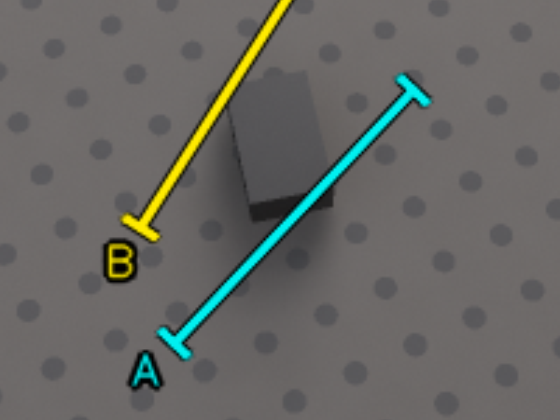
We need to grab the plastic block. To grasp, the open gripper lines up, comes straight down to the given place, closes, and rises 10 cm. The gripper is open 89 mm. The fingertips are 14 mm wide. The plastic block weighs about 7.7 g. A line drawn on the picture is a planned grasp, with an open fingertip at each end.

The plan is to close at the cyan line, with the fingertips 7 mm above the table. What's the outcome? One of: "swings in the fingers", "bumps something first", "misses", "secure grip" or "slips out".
slips out
